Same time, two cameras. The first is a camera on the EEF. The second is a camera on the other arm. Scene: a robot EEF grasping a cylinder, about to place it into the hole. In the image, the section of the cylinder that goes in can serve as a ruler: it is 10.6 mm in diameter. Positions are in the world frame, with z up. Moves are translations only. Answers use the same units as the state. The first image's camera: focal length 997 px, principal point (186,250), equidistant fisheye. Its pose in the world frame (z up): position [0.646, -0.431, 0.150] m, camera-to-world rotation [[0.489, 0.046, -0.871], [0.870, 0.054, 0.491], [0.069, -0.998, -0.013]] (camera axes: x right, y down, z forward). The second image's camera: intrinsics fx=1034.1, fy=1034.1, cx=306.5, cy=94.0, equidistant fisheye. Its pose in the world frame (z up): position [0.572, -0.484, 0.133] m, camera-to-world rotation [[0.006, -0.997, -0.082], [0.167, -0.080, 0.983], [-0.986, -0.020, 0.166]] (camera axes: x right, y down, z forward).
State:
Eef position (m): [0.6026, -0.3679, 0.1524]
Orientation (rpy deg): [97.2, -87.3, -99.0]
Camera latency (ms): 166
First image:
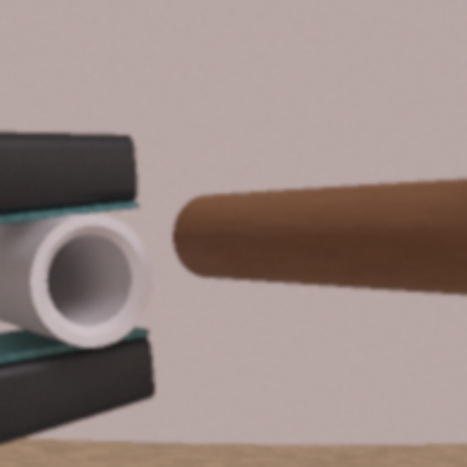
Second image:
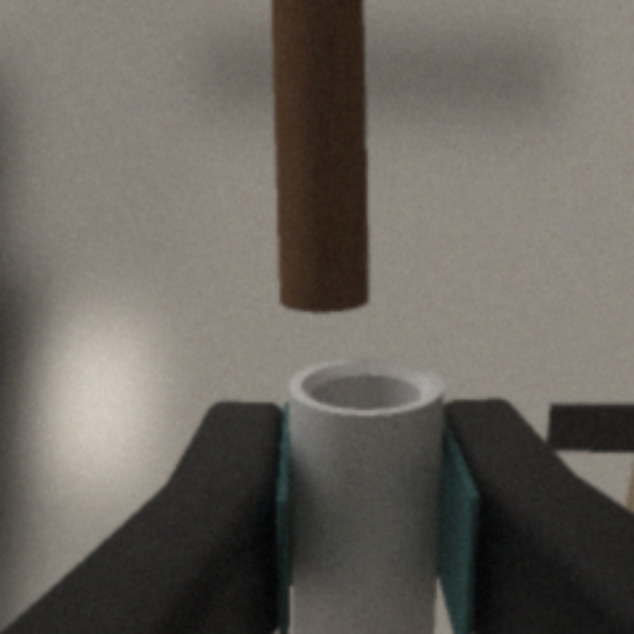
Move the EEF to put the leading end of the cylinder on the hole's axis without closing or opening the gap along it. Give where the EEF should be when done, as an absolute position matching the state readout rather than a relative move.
[0.6025, -0.3810, 0.1460]
